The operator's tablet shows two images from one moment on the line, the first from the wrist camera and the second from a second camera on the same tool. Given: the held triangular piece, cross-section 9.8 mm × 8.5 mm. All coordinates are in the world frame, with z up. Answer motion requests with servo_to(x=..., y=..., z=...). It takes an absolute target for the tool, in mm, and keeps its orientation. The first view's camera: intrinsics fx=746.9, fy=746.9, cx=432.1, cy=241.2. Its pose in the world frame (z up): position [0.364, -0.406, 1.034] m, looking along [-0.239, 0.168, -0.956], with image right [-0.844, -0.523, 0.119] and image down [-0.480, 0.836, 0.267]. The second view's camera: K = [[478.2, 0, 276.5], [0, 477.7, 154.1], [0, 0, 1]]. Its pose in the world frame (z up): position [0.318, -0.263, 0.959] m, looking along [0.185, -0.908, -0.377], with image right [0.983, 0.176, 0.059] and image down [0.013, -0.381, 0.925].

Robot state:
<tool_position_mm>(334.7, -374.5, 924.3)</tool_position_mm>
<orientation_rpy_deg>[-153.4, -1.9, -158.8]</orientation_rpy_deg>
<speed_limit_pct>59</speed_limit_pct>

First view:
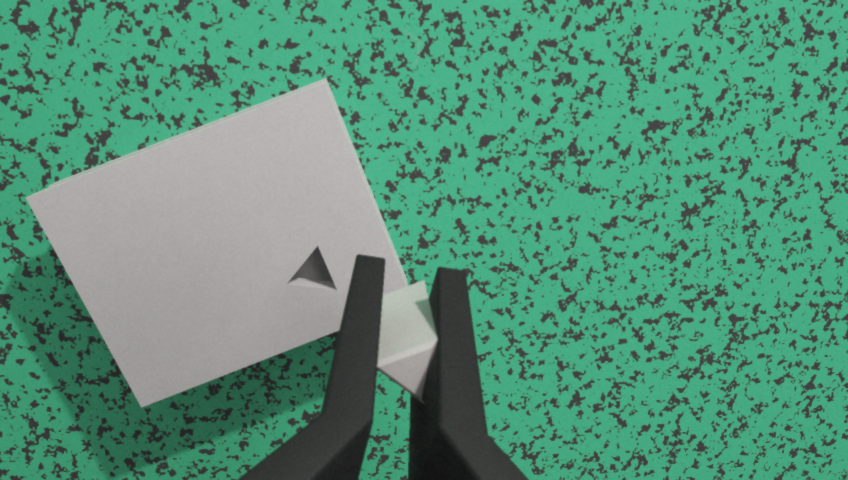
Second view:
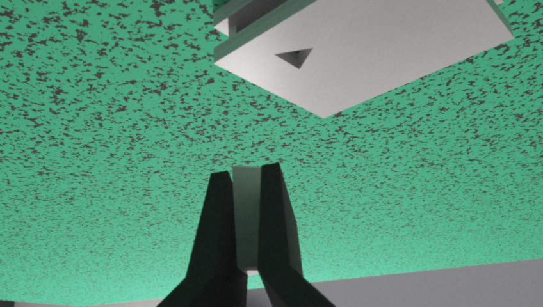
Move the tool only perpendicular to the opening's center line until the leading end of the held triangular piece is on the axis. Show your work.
Now at (334.7, -374.5, 924.3)
Move by (11.9, 10.5, 0.0)
x: 334.7 + 11.9 = 346.6
y: -374.5 + 10.5 = -364.0
z: 924.3 + 0.0 = 924.3
Answer: servo_to(x=346.6, y=-364.0, z=924.3)

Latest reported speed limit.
59%
